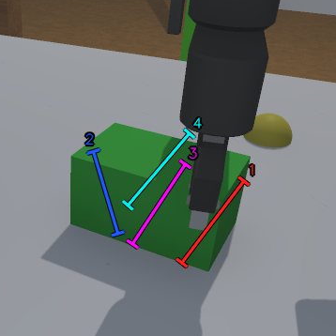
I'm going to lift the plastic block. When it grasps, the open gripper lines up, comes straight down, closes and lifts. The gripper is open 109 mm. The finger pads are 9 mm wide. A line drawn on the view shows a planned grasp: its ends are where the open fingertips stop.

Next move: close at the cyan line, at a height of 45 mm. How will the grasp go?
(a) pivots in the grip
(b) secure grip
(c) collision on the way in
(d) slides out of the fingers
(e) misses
b
